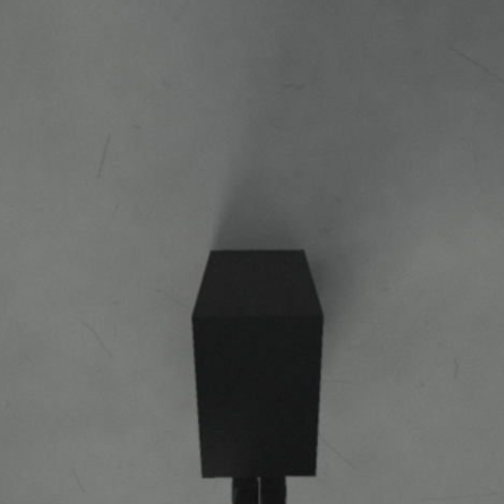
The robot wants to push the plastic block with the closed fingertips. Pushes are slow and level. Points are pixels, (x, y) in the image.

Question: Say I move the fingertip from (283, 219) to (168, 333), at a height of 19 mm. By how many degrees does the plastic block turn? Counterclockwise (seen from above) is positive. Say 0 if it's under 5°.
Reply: 36
